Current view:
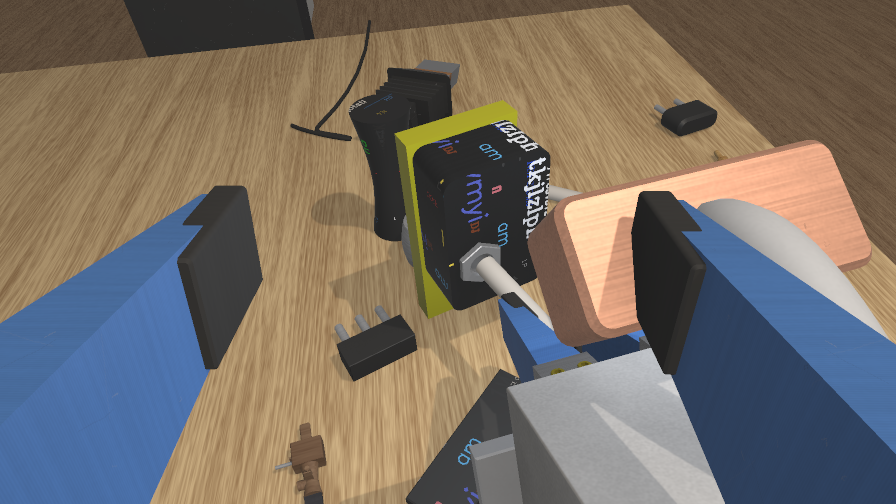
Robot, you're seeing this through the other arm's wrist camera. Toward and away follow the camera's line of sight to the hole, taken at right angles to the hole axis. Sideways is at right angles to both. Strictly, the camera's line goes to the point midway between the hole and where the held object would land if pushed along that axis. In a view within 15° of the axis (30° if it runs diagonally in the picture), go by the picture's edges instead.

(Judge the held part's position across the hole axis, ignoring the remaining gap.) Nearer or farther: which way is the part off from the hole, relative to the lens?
Nearer

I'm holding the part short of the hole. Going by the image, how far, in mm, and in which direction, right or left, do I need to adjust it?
0.9 mm, left

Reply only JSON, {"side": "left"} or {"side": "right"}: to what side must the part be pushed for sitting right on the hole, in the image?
{"side": "left"}

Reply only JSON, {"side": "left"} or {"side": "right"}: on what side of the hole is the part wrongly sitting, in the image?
{"side": "right"}

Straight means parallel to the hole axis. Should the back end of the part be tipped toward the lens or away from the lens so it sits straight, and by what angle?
Toward the lens, 6°

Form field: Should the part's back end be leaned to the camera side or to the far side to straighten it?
The back end should be leaned 6° to the camera side.

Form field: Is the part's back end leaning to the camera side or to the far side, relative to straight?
The back end leans 6° to the far side.

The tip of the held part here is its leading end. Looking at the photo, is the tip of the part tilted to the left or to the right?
To the left.

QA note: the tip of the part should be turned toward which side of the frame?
Right
